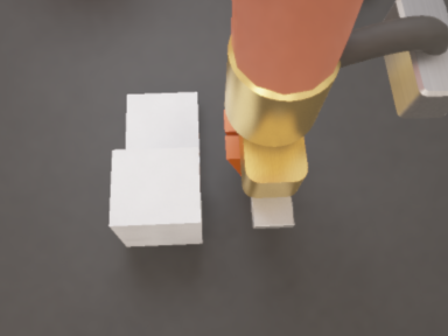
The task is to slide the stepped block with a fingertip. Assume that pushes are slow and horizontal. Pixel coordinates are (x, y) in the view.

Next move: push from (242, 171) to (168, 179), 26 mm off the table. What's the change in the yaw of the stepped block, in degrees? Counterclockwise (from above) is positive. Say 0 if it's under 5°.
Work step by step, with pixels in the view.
In the view, it goes mostly left.
The center of mass is at (161, 181).
The push's line passes through the center of mass.
Pushing left, through the center of mass, slides it with almost no turn.
Answer: 0
